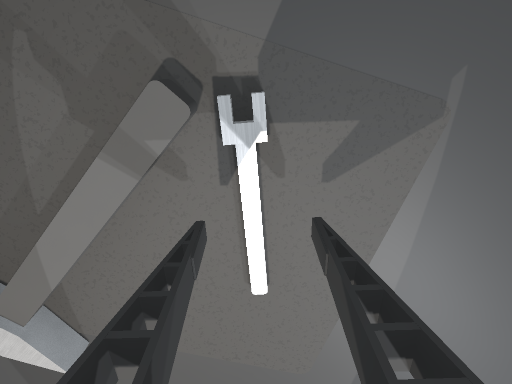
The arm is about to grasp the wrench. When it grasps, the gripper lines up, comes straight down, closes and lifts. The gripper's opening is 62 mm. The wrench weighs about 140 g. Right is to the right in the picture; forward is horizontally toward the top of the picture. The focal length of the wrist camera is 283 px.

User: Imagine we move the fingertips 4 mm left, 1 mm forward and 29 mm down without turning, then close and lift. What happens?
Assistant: The fingers miss it, and close on air.

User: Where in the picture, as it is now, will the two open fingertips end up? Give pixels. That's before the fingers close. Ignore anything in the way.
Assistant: (207, 206) and (298, 203)

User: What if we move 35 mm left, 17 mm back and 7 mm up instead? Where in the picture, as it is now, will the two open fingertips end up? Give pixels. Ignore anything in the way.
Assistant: (147, 262) and (252, 258)

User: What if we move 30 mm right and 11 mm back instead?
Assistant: (257, 245) and (359, 242)
